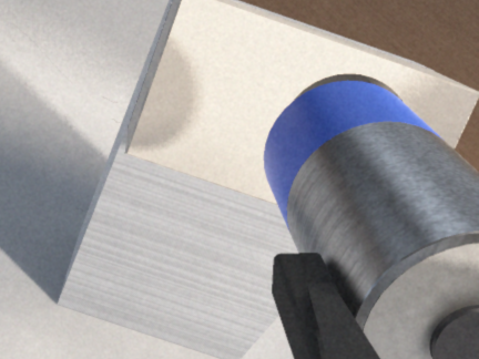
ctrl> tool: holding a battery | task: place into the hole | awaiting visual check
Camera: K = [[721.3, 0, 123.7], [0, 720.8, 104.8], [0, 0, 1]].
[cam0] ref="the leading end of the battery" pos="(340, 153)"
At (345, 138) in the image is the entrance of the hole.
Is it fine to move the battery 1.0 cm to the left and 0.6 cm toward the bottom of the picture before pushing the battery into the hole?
Not yet. That move goes the wrong way. Tilt the battery's back end 2.7 degrees to the left and 7.5 degrees toward the top of the picture, pivoting on its tip. Move the battery 1.0 cm to the right and 0.6 cm toward the bottom of the picture. Then guide it straight in.
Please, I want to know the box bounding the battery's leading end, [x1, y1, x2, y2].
[263, 80, 418, 221]
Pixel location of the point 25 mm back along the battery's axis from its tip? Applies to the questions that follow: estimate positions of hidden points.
(380, 210)
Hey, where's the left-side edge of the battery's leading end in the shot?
(263, 154)
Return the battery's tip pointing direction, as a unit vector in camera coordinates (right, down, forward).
[-0.01, -0.34, 0.94]
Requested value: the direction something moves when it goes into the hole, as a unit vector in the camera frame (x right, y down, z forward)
[0.04, -0.22, 0.97]
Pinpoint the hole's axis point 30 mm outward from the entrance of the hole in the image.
(380, 174)
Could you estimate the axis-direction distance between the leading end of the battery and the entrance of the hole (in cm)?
3.4
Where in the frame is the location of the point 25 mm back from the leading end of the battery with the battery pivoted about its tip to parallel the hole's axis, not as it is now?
(375, 193)
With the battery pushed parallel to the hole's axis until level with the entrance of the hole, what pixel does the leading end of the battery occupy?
(307, 116)
